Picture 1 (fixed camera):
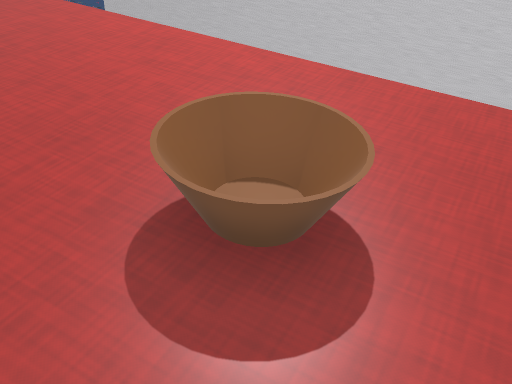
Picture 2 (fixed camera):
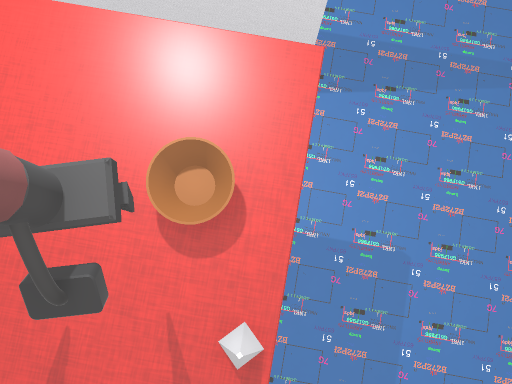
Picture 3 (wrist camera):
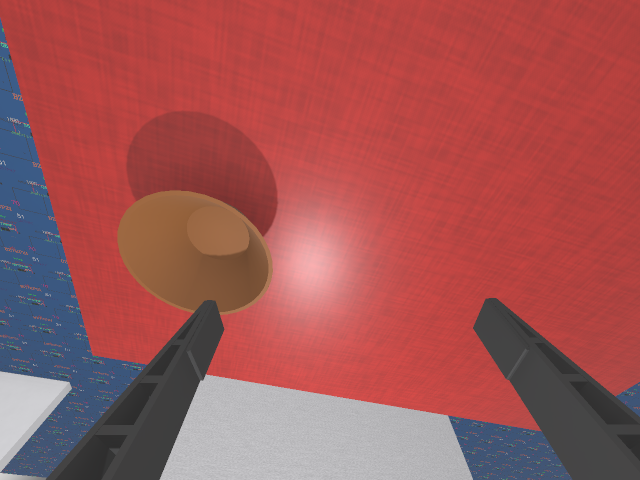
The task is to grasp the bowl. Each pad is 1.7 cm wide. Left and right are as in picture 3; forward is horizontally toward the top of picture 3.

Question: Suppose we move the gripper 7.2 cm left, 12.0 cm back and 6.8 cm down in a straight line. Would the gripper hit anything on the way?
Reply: No.
